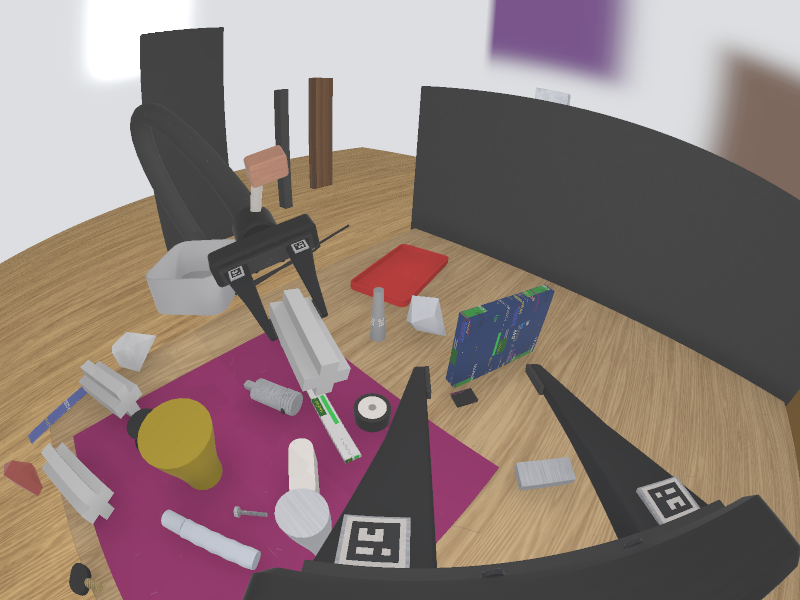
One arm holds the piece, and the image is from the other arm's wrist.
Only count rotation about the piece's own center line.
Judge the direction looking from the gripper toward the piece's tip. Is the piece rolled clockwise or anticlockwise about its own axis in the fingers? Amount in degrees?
21 degrees anticlockwise
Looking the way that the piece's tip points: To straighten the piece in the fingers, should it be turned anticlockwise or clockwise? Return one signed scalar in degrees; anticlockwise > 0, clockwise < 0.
-21
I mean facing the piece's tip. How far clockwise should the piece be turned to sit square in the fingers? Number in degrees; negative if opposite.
-21
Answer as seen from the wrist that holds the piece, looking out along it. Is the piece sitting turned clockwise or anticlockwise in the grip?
Anticlockwise
